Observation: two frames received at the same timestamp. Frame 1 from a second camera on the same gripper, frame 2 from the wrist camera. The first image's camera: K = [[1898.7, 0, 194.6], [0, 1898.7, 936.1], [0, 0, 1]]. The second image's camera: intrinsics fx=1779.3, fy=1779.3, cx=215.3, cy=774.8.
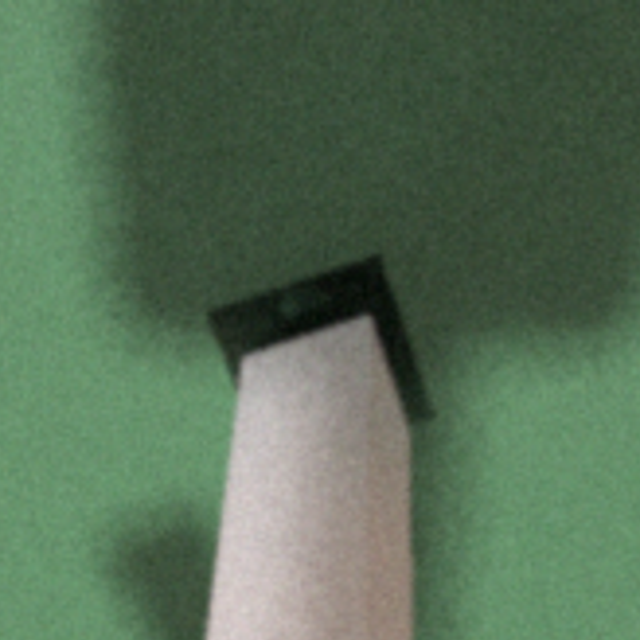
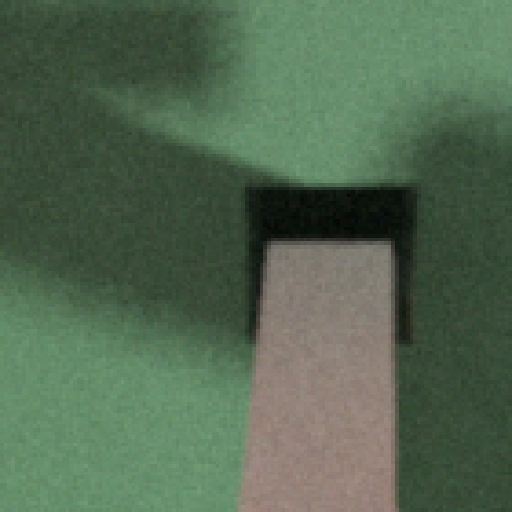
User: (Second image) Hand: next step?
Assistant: It's lined up and straight, so push it straight in.

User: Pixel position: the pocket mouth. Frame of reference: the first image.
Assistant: (321, 365)

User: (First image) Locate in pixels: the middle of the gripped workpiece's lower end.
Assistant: (327, 394)

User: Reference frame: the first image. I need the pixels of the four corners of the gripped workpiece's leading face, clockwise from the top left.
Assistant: (243, 356), (369, 314), (409, 431), (287, 469)

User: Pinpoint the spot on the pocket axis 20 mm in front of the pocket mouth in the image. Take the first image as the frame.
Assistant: (314, 451)

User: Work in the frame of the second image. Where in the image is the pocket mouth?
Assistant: (330, 266)

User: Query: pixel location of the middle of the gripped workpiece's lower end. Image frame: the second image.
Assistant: (329, 300)

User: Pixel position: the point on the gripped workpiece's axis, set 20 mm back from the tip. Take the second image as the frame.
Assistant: (325, 381)

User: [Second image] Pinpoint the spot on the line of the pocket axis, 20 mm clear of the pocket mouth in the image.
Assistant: (328, 341)

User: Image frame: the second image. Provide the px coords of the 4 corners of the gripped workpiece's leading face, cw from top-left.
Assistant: (268, 242), (392, 243), (387, 356), (269, 355)

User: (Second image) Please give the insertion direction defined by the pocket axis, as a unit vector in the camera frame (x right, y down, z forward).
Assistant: [0.06, -0.64, 0.77]

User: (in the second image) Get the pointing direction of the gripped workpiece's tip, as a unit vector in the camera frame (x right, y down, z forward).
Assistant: [0.07, -0.64, 0.77]

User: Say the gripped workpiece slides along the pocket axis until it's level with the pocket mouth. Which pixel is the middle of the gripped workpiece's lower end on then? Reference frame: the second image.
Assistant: (330, 273)

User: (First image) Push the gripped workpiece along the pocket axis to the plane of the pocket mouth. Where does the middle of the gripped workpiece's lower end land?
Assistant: (329, 363)
